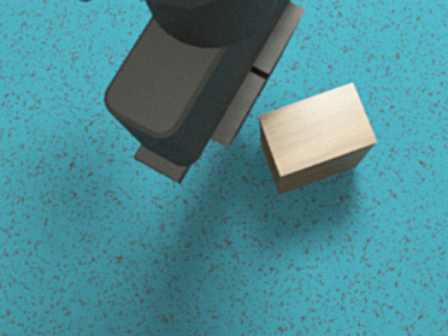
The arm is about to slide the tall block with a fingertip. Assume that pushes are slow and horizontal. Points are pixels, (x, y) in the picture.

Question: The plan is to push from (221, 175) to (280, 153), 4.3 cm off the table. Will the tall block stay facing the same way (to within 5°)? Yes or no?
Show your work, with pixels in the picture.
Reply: In the picture, it goes mostly right.
The center of mass is at (312, 144). Projected to the push's height, it's at (313, 140).
The push's line passes through the center of mass.
Pushing right, through the center of mass, slides it with almost no turn.
Answer: Yes
